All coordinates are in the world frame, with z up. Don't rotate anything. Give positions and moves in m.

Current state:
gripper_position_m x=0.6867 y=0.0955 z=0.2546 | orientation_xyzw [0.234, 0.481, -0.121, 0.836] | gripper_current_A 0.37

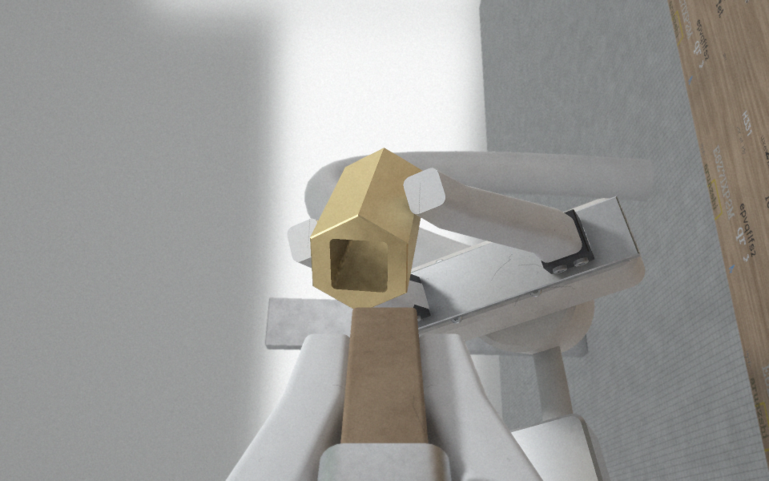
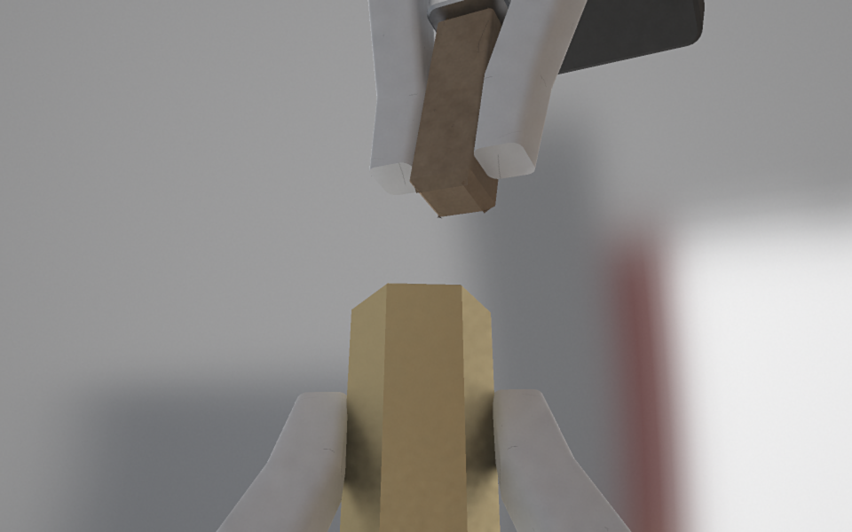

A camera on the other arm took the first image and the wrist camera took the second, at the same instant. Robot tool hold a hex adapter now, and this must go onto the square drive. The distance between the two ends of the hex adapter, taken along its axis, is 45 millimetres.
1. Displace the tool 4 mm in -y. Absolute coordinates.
x=0.6867 y=0.0915 z=0.2546
